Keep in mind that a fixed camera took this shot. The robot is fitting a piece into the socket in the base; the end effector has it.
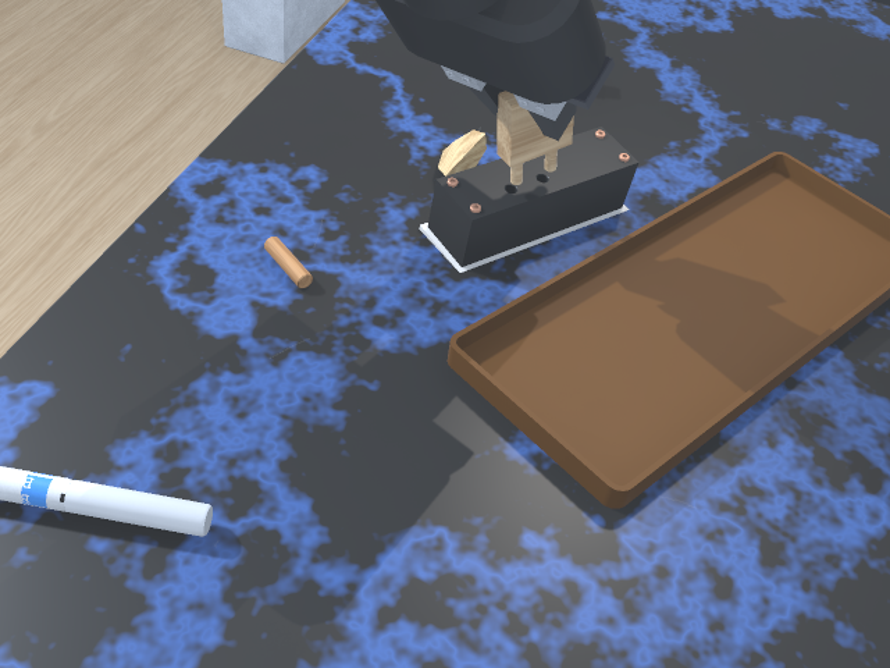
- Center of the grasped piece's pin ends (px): (533, 175)
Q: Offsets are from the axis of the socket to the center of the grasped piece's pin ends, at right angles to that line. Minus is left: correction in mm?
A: -1.9 mm
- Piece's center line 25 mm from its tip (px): (535, 131)
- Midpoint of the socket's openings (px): (527, 183)
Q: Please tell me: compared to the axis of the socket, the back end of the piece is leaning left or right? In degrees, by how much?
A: Left, 10 deg
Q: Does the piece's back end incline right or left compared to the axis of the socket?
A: Left
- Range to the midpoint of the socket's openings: 48.1 cm
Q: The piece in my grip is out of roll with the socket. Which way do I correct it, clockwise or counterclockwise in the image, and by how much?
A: Counterclockwise, by 4°.
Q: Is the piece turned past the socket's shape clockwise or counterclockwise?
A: clockwise
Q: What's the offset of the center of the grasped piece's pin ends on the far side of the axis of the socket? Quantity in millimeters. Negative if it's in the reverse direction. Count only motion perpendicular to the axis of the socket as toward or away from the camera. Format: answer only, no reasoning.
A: -1.7
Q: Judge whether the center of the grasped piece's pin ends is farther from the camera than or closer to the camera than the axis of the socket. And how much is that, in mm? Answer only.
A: Closer, 1.7 mm
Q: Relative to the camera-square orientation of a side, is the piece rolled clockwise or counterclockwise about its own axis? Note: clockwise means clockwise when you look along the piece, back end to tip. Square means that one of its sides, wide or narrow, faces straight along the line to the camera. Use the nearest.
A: Counterclockwise
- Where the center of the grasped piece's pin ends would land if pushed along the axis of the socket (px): (530, 186)
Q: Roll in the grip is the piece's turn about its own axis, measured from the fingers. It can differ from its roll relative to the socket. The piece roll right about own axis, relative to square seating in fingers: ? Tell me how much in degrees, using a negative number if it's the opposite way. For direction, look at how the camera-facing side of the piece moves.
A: -23
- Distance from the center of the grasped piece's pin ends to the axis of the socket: 2.5 mm
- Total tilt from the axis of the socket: 10 deg
